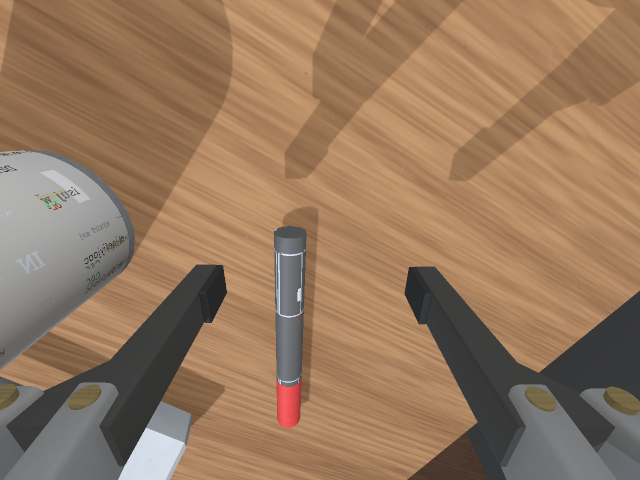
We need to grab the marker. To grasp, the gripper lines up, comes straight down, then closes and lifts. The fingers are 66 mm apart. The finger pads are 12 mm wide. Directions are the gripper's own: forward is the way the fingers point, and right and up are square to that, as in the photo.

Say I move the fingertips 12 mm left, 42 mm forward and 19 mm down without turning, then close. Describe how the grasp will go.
It's held firmly, and lifts cleanly.
